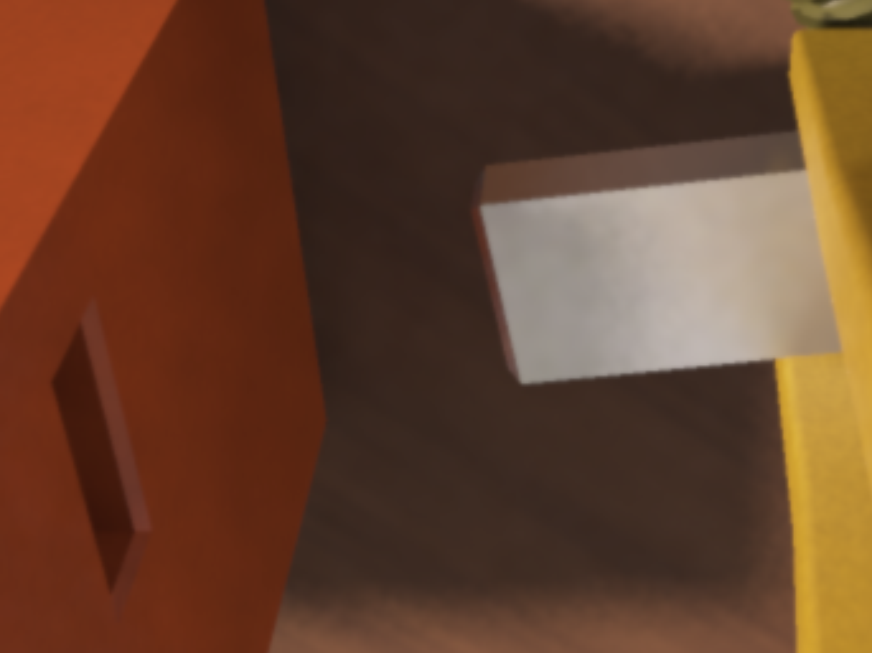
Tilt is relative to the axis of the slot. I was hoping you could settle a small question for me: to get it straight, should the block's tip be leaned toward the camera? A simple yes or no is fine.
Yes
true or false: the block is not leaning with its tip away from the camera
false
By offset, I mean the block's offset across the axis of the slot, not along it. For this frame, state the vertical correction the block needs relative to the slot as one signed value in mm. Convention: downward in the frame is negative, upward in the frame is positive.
-12.8 mm
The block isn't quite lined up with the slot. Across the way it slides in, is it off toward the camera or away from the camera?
away
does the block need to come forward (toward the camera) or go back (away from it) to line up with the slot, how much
forward, 20.9 mm
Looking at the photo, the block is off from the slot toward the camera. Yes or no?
No
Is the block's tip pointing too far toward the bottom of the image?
Yes
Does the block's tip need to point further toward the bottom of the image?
No
